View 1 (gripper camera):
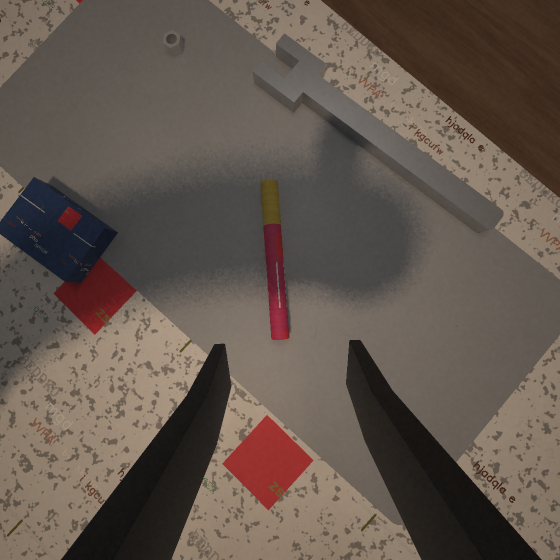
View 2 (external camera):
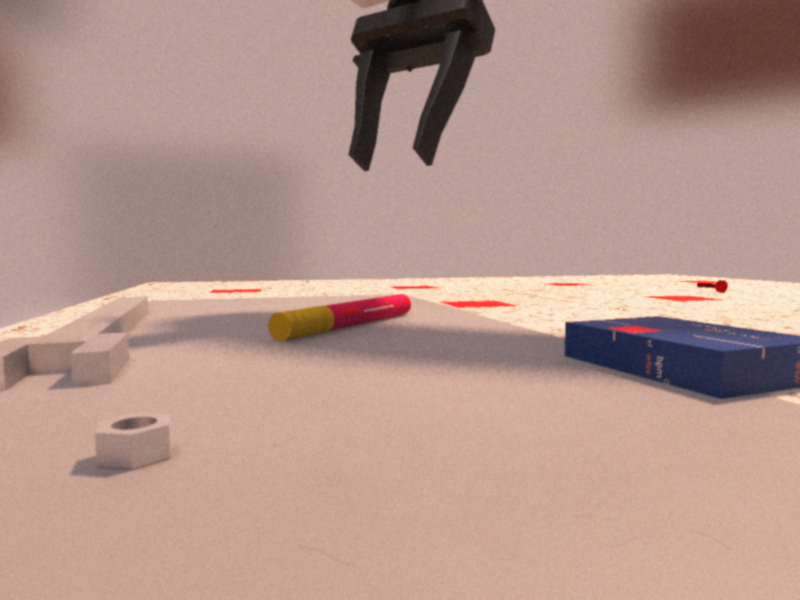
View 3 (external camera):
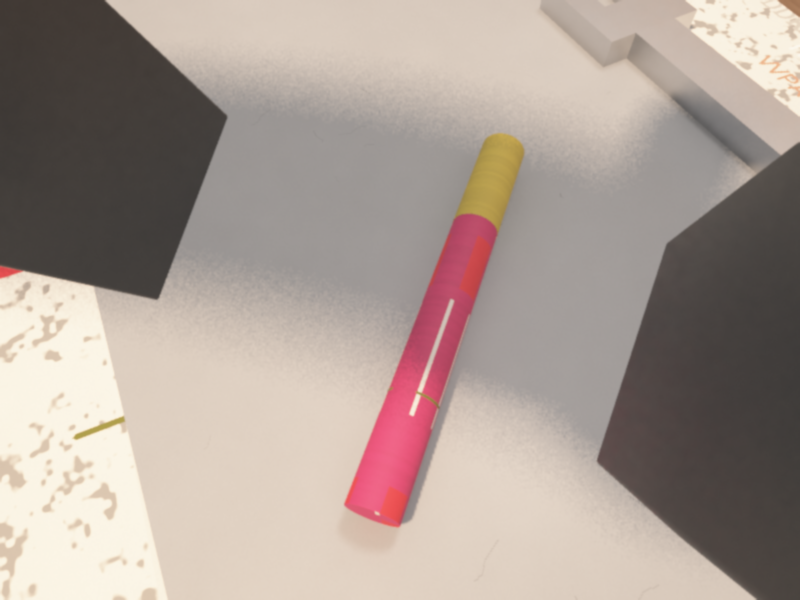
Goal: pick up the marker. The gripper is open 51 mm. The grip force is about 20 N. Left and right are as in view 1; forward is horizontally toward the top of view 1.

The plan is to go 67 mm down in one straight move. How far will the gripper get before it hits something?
All the way
